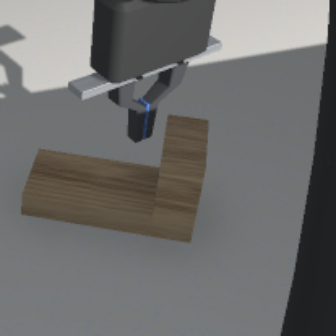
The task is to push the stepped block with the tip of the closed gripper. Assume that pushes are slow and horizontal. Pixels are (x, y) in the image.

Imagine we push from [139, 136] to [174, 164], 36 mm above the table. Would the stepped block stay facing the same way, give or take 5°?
No.
